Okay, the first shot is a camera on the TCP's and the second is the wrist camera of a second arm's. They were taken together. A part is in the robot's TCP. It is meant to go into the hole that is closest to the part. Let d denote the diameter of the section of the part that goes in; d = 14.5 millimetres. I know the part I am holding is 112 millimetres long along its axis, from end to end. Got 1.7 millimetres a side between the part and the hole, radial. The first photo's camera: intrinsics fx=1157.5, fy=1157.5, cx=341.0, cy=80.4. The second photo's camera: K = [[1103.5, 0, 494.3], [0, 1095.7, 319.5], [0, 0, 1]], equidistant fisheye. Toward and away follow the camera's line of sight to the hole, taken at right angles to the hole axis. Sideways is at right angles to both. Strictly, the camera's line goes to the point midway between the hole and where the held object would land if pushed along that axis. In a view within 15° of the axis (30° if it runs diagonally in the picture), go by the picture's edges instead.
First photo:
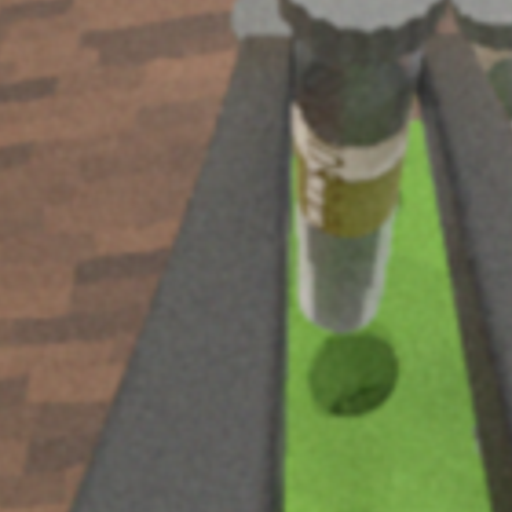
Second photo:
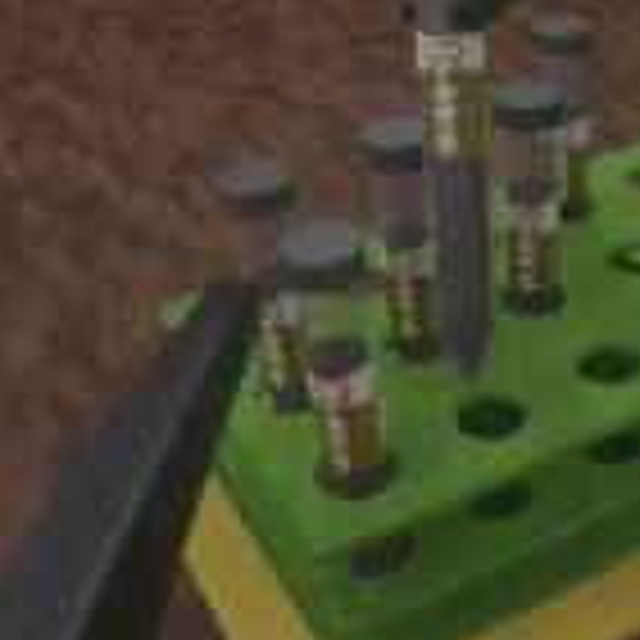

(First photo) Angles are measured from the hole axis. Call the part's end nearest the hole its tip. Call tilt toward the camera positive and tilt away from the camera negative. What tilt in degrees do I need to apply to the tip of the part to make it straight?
+12°
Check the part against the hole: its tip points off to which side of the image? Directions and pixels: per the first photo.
Left
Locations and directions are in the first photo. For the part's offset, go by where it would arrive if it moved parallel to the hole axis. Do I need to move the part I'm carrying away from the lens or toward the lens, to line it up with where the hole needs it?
I need to move it toward the lens.
